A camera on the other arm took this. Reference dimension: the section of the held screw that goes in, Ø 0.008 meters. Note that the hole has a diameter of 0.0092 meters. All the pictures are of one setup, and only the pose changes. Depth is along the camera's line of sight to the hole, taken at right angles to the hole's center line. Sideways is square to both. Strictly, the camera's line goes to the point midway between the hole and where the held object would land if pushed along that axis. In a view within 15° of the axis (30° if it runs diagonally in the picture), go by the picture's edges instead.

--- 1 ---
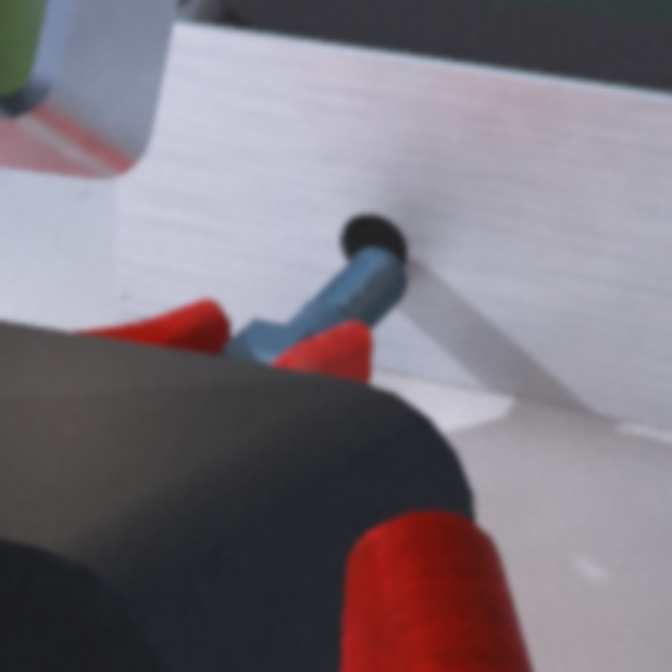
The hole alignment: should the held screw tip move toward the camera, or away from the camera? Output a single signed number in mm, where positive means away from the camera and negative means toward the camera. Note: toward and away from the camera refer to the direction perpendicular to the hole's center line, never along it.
-1.1

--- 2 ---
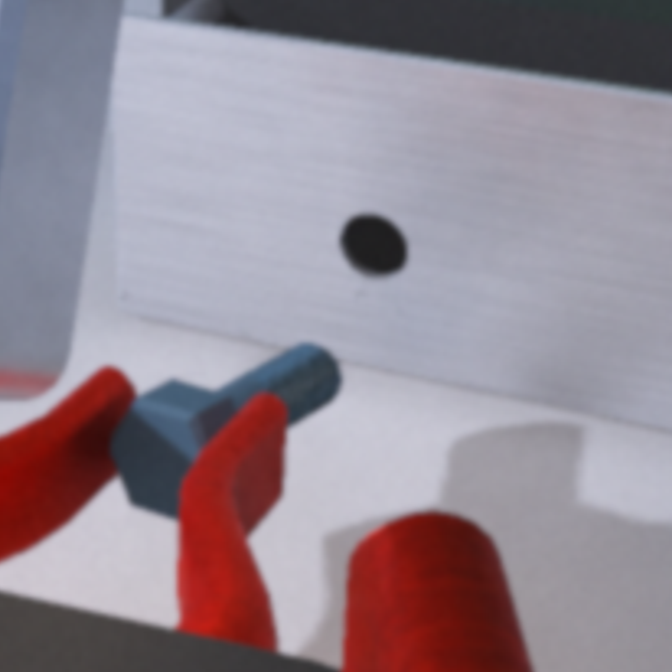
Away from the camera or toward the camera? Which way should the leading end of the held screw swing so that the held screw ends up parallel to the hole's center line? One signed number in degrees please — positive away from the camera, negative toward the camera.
-5
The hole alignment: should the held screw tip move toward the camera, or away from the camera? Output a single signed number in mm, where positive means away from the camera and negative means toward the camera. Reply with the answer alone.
-3.8

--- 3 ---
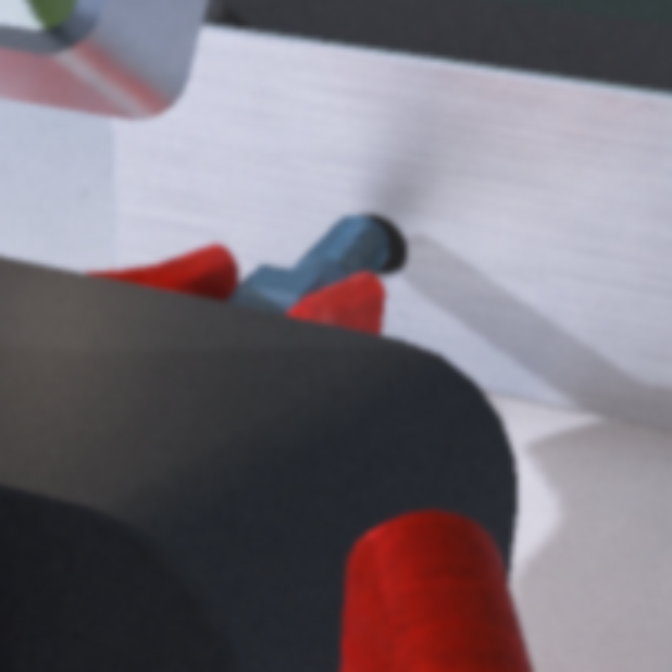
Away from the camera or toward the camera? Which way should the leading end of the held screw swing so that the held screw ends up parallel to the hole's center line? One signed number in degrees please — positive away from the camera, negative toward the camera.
-7
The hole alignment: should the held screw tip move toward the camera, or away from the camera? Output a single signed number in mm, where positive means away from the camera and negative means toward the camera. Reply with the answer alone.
+2.7

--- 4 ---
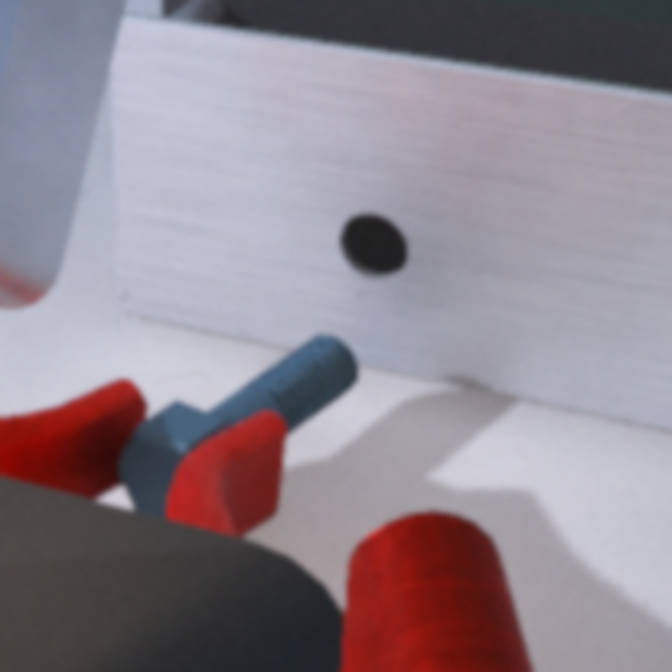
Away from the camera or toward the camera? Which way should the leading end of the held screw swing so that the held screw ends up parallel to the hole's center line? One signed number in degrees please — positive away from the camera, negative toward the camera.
+7
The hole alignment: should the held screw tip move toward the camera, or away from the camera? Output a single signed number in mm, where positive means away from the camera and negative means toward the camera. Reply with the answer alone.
-8.9

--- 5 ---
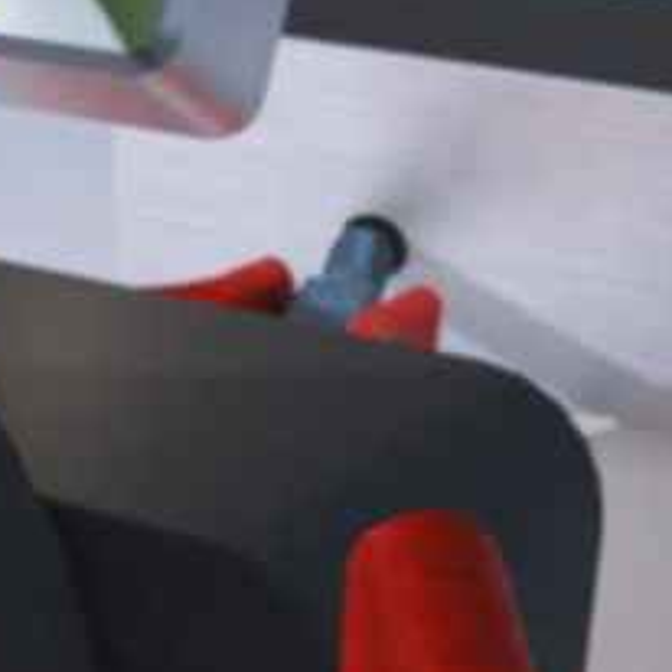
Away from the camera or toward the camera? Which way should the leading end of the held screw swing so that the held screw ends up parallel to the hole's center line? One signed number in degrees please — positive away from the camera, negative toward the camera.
-15
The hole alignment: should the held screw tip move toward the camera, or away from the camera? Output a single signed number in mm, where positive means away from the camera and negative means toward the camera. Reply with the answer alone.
+0.2

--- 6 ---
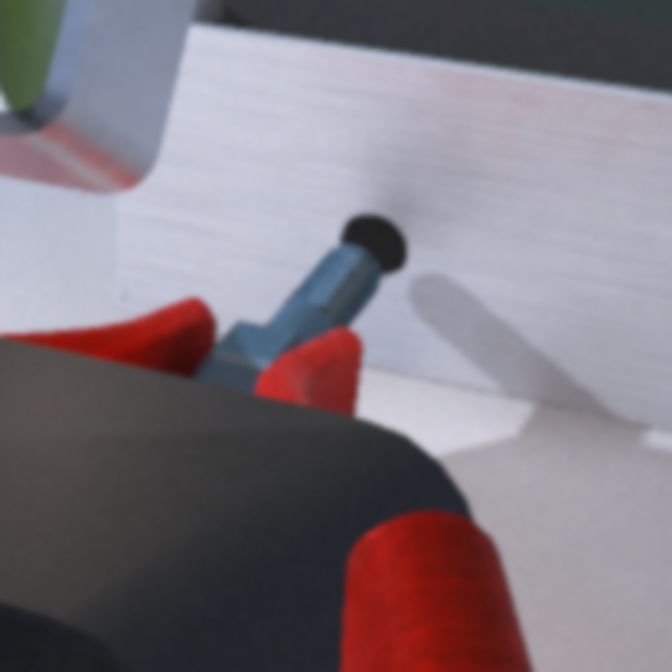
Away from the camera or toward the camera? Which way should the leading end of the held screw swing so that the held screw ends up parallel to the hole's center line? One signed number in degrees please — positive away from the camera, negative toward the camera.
0
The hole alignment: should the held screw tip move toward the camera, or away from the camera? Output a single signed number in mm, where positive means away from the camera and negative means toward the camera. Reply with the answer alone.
0.0

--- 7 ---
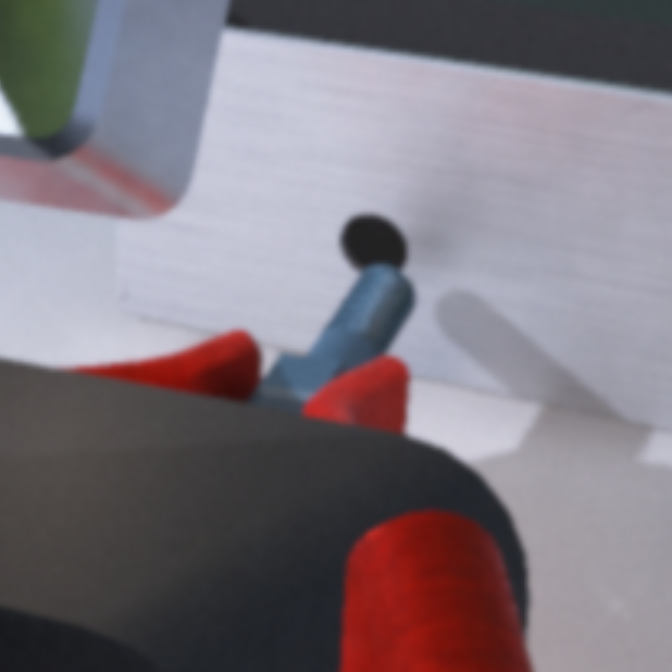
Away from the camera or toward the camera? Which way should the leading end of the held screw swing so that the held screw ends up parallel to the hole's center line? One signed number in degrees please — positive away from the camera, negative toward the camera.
0
